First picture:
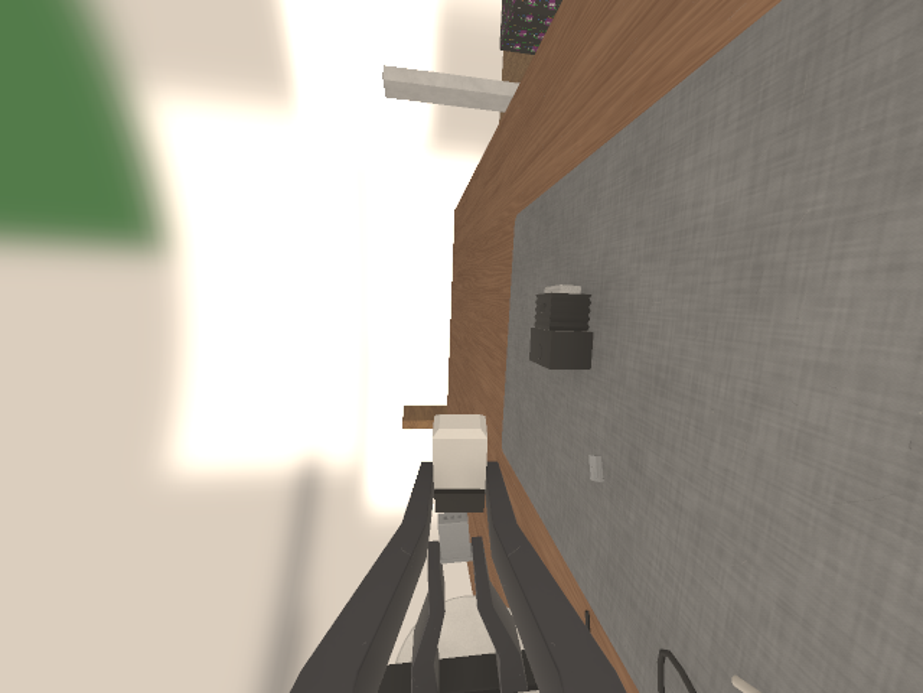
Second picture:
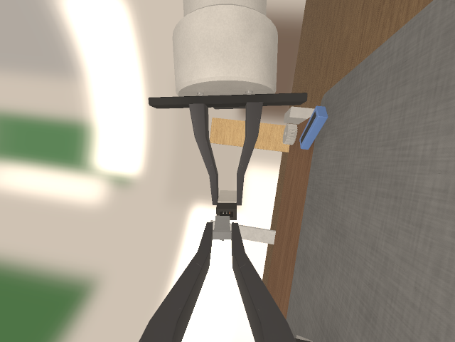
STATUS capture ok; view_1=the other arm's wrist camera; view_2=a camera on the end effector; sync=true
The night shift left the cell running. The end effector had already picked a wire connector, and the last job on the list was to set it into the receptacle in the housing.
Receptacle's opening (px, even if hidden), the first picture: [459, 498]
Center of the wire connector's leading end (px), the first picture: [452, 517]
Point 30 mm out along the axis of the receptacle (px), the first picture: [459, 553]
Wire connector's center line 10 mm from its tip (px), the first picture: [454, 537]
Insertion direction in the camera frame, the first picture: [0.01, -0.90, -0.44]
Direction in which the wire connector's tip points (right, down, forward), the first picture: [-0.06, -0.92, -0.39]
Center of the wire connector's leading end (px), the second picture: [222, 218]
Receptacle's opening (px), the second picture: [226, 214]
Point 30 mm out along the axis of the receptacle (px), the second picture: [223, 243]
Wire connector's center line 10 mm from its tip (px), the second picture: [222, 226]
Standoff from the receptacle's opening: 7.4 mm
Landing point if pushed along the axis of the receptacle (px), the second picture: [223, 212]
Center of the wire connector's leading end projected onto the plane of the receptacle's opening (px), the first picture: [452, 502]
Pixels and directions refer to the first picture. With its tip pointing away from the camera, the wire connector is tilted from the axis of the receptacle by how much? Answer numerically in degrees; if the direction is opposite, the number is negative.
3.3
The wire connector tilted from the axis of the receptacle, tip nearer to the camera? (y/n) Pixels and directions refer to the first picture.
No
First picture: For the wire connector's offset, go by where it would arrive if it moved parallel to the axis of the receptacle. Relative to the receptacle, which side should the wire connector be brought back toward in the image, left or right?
Right
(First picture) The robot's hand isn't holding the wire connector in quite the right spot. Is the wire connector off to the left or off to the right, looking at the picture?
It's off to the left.
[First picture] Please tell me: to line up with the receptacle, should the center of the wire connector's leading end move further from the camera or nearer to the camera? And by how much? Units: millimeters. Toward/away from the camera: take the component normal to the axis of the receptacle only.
1.6 mm further
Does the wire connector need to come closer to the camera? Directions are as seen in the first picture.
No.
